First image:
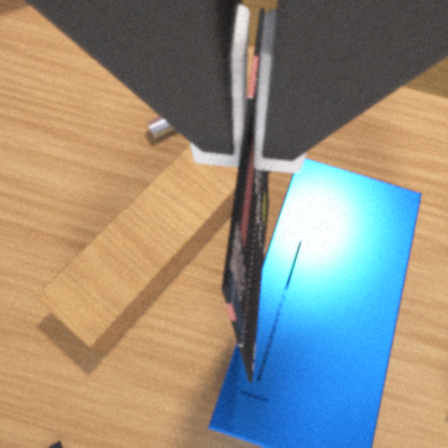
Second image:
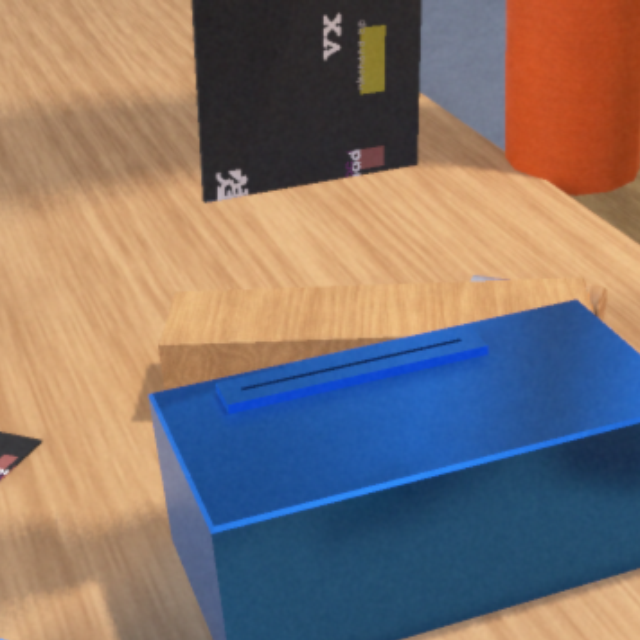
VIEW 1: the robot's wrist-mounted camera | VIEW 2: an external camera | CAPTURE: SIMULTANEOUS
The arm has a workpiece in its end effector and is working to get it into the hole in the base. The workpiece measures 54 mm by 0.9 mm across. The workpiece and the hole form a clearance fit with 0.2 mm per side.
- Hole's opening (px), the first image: (281, 306)
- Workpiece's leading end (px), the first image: (259, 286)
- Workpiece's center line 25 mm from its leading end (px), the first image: (257, 257)
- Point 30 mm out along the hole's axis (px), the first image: (285, 290)
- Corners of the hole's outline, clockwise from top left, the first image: (298, 242), (301, 243), (260, 378), (257, 377)
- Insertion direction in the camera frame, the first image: [-0.08, 0.45, 0.89]
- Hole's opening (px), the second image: (354, 363)
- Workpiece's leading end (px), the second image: (315, 182)
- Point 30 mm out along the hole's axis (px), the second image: (347, 245)
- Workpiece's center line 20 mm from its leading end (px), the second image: (314, 90)
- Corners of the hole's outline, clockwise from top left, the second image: (244, 387), (456, 339), (458, 341), (246, 389)
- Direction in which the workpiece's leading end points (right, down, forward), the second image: [-0.02, 0.88, 0.47]
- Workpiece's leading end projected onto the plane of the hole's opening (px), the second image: (328, 352)
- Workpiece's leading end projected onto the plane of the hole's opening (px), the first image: (258, 310)

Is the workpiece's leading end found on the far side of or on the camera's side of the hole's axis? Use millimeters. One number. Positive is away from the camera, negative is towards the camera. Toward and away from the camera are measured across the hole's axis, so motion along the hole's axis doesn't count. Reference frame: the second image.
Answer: 6.1

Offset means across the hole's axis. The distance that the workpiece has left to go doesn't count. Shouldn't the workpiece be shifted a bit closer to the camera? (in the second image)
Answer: Yes

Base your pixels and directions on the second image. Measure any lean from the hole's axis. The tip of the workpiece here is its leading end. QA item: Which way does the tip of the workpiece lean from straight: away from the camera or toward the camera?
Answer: The tip leans 5° toward the camera.

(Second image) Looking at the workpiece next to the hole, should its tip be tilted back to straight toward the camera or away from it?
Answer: Its tip should be tilted back away from the camera.

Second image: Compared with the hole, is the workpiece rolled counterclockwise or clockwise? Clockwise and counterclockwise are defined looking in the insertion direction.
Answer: Counterclockwise

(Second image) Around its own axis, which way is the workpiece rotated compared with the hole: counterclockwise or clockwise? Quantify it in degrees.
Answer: 13 deg counterclockwise

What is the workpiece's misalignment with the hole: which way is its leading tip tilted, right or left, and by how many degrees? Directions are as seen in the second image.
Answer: Left, 3 degrees

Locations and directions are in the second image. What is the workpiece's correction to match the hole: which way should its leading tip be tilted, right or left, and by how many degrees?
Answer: Right, 3 degrees
